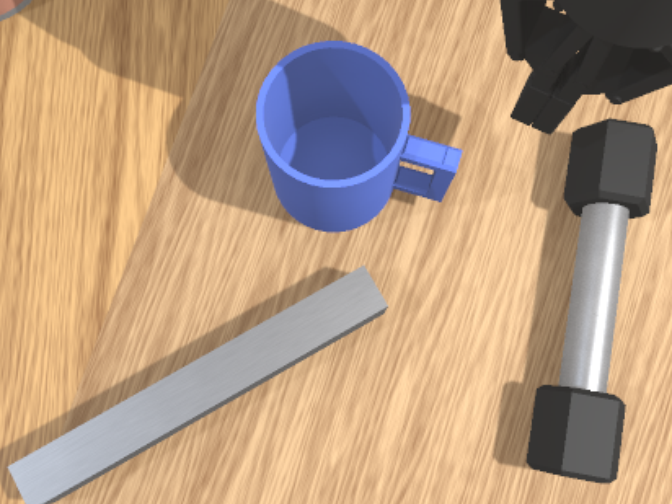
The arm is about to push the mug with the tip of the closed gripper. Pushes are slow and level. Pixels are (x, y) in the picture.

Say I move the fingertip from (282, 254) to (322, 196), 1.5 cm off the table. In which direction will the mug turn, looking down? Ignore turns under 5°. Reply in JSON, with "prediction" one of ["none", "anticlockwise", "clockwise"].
{"prediction": "none"}

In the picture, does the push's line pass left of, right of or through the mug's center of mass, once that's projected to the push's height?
Through it

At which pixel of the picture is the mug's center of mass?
(344, 153)

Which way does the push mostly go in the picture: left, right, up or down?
up
